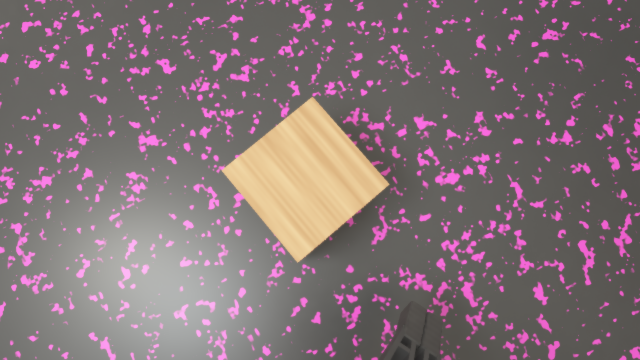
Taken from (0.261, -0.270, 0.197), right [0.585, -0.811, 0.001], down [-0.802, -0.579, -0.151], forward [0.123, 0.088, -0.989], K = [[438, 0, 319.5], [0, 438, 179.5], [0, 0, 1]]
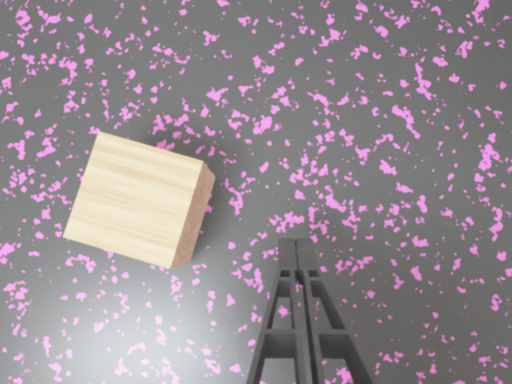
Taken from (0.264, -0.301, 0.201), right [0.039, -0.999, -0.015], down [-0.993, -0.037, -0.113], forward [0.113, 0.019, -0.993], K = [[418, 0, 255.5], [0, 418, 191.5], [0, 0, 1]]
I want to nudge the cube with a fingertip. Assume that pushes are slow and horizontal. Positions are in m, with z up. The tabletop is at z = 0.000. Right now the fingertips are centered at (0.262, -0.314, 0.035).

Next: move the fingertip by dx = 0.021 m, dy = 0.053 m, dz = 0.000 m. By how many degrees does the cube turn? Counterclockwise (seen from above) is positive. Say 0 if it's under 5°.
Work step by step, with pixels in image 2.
The push goes from (294, 246) to (162, 188).
In image 2, it goes mostly left.
The center of mass is at (148, 203). Projected to the push's height, it's at (139, 200).
The push's line passes above the center of mass.
Pushing left, above the center of mass, turns it counterclockwise.
Answer: 14

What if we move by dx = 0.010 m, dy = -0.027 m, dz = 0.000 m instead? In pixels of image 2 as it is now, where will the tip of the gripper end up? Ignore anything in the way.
(364, 222)

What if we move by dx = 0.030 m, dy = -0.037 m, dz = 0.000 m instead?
(390, 173)

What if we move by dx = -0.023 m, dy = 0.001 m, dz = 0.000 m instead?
(289, 306)

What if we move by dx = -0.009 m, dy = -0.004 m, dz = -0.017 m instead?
(299, 267)
